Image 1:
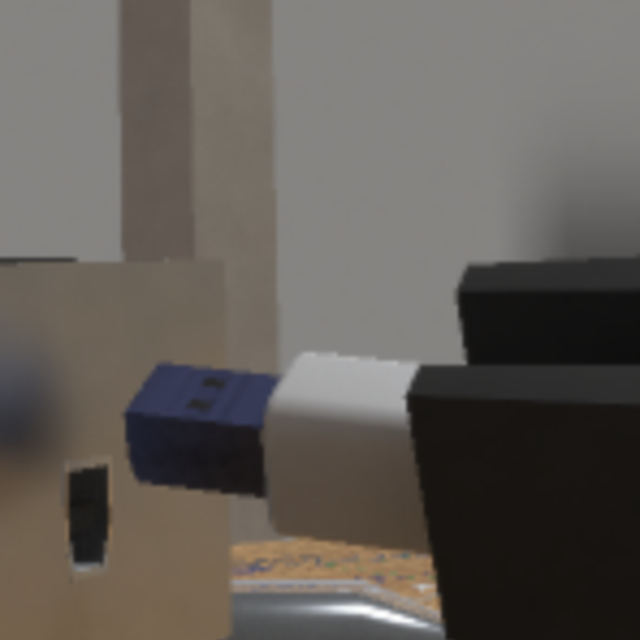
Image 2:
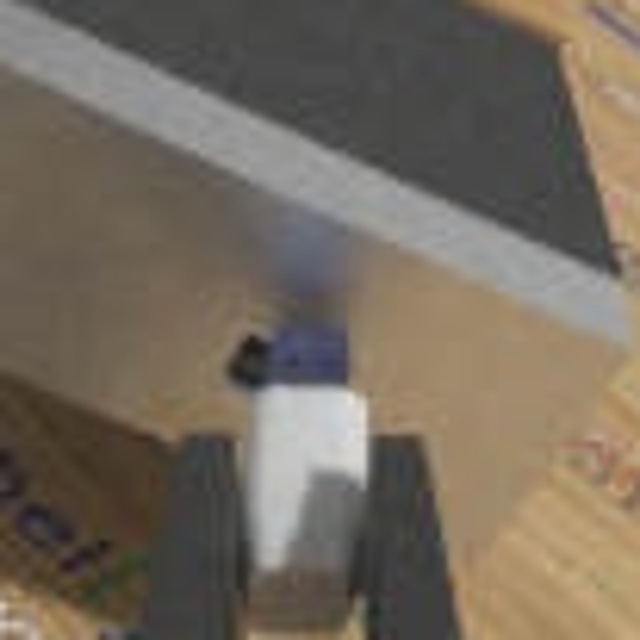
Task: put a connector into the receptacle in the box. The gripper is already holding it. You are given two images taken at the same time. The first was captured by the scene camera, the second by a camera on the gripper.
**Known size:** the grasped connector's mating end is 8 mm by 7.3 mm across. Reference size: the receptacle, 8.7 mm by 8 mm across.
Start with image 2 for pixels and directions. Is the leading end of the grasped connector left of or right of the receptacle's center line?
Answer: Right
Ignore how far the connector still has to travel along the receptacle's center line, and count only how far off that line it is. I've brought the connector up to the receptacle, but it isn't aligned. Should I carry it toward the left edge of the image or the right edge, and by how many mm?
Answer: The left edge, 4.5 mm
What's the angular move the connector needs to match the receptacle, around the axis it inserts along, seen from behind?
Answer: 27 degrees clockwise
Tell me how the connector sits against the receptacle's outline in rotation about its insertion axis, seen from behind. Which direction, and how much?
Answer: Counterclockwise, 27 degrees
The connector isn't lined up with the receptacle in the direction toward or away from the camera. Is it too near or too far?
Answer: Too near
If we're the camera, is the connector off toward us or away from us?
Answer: toward us
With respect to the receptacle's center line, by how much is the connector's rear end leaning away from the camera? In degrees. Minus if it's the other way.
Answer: 6
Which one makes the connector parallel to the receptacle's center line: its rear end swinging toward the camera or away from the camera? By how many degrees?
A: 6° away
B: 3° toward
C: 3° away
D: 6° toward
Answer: D
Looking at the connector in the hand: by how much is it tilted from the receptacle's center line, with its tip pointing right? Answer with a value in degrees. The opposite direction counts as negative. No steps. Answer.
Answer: 1
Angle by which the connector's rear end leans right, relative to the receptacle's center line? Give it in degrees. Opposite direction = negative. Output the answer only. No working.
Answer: -1
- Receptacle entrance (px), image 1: (88, 518)
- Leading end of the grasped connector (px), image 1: (143, 425)
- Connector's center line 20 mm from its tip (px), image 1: (383, 454)
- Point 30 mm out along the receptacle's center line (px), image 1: (451, 526)
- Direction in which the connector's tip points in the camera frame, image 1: [-0.93, -0.07, 0.36]
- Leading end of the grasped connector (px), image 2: (310, 351)
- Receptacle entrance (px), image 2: (267, 373)
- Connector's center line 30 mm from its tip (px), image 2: (300, 566)
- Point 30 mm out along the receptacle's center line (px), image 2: (258, 558)
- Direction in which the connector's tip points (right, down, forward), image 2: [0.04, -0.44, 0.90]
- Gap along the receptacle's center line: 4.3 mm
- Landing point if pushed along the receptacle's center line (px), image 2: (311, 328)
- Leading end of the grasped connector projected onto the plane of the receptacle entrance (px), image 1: (93, 425)
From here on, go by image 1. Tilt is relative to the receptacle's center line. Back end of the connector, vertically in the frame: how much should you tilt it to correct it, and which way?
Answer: 6°, up
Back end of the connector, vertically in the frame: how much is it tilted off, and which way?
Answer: 6°, down
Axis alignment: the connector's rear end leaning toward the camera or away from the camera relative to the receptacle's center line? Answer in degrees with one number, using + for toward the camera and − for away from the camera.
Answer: -2
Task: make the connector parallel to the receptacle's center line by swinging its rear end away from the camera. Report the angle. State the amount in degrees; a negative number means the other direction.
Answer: -2
